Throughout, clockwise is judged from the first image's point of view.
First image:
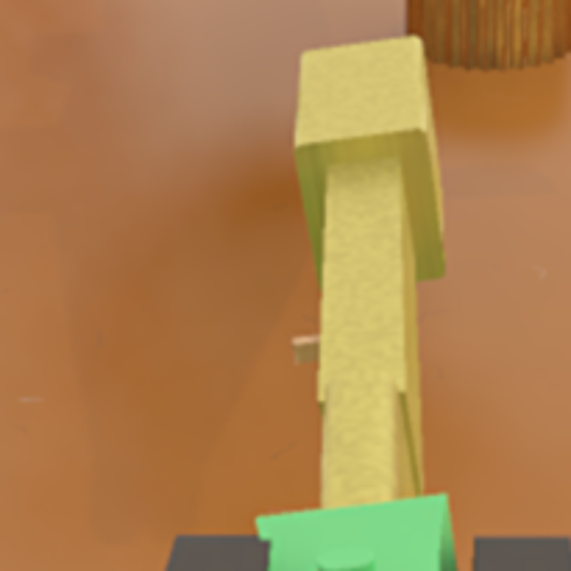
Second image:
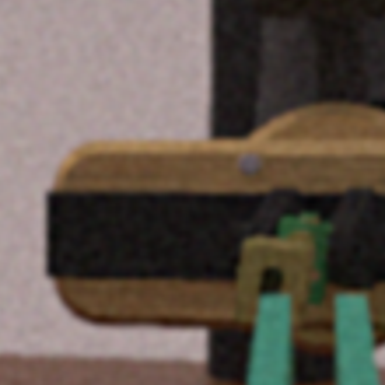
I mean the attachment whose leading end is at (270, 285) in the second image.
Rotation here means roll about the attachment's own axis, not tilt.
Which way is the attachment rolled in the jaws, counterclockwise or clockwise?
Counterclockwise
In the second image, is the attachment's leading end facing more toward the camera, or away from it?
Toward
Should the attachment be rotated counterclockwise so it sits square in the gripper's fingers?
No
